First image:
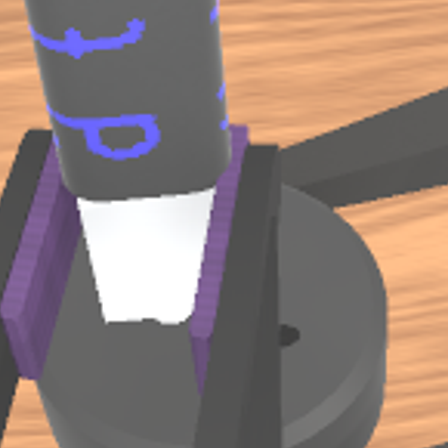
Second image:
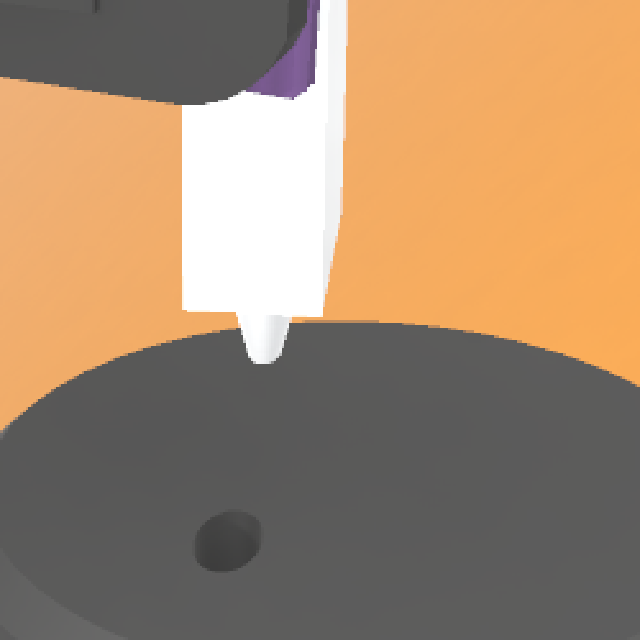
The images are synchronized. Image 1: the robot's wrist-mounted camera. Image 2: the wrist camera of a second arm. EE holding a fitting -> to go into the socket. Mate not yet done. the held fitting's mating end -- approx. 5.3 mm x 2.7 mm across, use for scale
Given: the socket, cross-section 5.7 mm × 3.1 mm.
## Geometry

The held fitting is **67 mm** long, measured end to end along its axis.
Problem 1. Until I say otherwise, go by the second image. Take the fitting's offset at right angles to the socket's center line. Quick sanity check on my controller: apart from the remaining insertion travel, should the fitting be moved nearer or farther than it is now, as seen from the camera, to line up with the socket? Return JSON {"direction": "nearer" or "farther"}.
{"direction": "nearer"}
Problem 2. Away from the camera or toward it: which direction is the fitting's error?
Away from the camera.
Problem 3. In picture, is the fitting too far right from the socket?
Yes
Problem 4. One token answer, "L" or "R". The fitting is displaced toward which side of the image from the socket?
R
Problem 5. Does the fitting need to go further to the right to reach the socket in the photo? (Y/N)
N
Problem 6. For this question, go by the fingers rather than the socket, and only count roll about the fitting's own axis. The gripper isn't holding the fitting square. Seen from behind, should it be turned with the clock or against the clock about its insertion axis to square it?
It should be turned with the clock.
